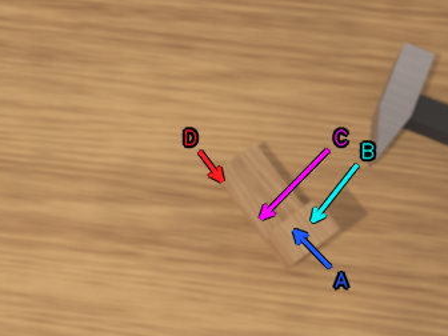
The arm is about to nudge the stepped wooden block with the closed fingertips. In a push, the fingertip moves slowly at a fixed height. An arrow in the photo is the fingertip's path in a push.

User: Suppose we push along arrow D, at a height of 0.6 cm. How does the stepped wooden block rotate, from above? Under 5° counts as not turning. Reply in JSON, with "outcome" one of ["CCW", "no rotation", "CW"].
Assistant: {"outcome": "no rotation"}
